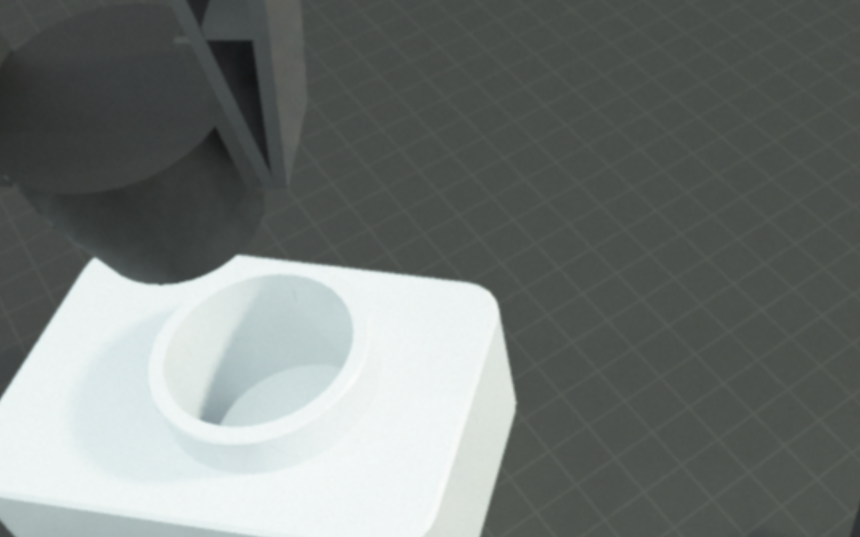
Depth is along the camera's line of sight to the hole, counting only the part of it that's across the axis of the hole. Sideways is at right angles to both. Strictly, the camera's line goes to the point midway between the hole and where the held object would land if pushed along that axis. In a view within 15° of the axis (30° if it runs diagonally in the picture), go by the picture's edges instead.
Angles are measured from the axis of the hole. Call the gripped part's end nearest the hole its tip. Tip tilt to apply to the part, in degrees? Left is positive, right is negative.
+3°

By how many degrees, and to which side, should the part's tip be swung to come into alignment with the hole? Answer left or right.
3 degrees, left

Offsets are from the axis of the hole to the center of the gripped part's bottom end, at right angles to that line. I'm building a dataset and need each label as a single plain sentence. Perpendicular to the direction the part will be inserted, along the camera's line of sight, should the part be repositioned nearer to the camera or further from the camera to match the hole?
It should be repositioned nearer to the camera.

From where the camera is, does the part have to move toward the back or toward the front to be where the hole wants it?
front

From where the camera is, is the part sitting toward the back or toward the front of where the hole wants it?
back

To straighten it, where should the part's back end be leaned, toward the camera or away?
It should be leaned away from the camera.

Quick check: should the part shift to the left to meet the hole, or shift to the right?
It should shift to the right.

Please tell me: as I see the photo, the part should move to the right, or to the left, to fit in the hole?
To the right
